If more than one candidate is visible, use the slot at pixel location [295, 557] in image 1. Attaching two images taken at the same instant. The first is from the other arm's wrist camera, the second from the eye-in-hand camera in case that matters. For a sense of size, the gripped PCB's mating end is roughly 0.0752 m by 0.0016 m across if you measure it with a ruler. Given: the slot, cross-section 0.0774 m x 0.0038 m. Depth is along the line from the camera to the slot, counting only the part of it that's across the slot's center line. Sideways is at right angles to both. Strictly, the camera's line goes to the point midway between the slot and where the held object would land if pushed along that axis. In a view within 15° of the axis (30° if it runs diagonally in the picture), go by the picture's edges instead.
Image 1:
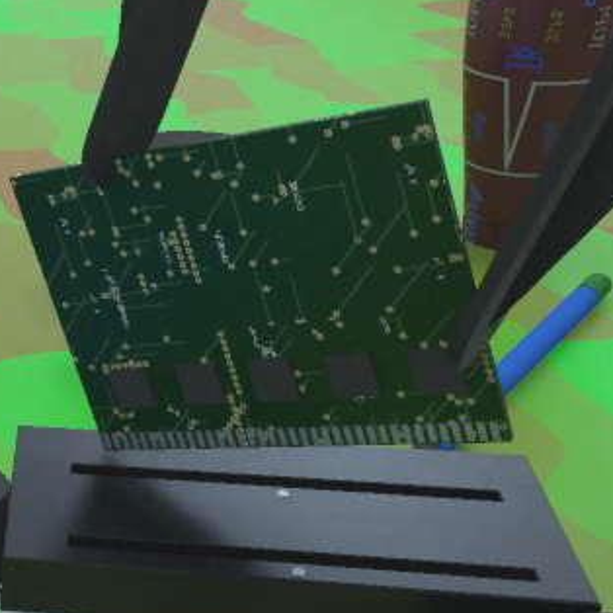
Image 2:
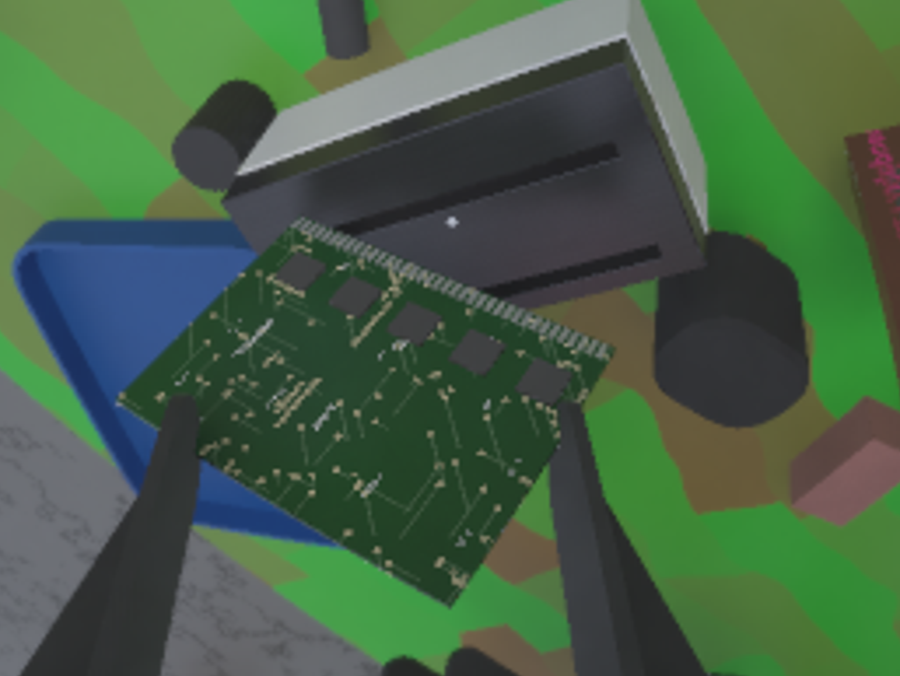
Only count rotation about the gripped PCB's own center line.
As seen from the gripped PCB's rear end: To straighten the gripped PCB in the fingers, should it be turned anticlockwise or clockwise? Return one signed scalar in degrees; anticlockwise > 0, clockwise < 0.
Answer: -7

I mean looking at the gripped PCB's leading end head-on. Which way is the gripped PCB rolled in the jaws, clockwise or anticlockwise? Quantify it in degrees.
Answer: 7 degrees clockwise
